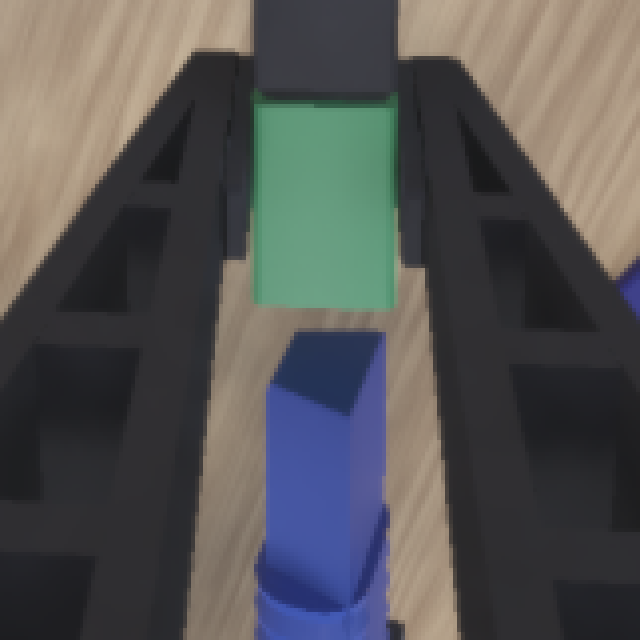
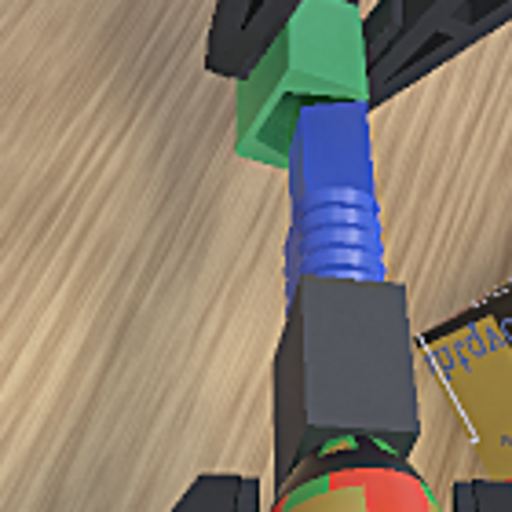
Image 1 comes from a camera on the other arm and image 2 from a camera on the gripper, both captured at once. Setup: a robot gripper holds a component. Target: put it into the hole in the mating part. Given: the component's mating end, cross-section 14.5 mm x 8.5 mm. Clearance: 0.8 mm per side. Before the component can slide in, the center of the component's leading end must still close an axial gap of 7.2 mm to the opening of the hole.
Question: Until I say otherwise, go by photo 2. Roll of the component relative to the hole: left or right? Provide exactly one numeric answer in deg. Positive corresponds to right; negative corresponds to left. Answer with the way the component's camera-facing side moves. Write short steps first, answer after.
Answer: Across its tip, its midline runs from (296, 128) to (352, 135)
Matched to the hole, that would run from (298, 123) to (350, 139)
So it's rolled about 15° left
Answer: -15
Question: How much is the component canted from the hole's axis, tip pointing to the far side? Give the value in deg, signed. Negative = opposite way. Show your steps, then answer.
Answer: If it were straight, the component would be seen about 46° from end-on
It's seen about 46° from end-on
Its back end leans 46 - 46 = 0°
Answer: 0
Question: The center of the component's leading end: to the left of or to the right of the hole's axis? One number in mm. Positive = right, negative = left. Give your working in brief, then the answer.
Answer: Tip at (324, 131), hole at (300, 125)
Gap along the axis ≈ 7.2 mm
Pushed straight in, it lands at (322, 95)
Its miss has a component of 23.6 px right
Scale that way ≈ 6.88 px/mm
Offset = 23.6 / 6.88 = 3.4 mm
Answer: 3.4
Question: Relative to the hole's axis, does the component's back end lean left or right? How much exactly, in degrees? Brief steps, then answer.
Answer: Tip at (324, 131)
50 mm back along its center line: (343, 452)
If it were straight, that would be at (343, 452)
The difference has a component of 0.0 px right
At about 8.88 px/mm, that's 0.0 / 8.88 = 0.0 mm
Its back end leans asin(0.0 / 50) = 0° that way
Answer: 0°
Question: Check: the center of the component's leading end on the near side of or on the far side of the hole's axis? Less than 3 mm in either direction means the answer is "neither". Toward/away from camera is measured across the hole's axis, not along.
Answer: Near side
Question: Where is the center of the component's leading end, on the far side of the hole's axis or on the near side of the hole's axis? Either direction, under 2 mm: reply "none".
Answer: Near side
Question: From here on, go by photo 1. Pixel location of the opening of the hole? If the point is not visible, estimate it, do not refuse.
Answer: (323, 252)
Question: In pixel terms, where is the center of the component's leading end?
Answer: (325, 363)
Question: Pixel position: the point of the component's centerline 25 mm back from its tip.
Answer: (323, 607)
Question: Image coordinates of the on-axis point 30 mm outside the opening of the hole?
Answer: (322, 533)
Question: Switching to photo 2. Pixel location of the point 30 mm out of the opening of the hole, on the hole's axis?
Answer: (307, 289)
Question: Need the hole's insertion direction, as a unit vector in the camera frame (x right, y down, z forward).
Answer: [-0.04, -0.74, 0.67]
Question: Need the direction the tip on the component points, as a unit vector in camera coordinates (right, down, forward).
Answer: [-0.04, -0.74, 0.67]
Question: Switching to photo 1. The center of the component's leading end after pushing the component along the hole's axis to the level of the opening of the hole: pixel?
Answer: (325, 290)
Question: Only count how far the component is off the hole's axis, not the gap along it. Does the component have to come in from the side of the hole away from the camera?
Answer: No
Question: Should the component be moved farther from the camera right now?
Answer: Yes
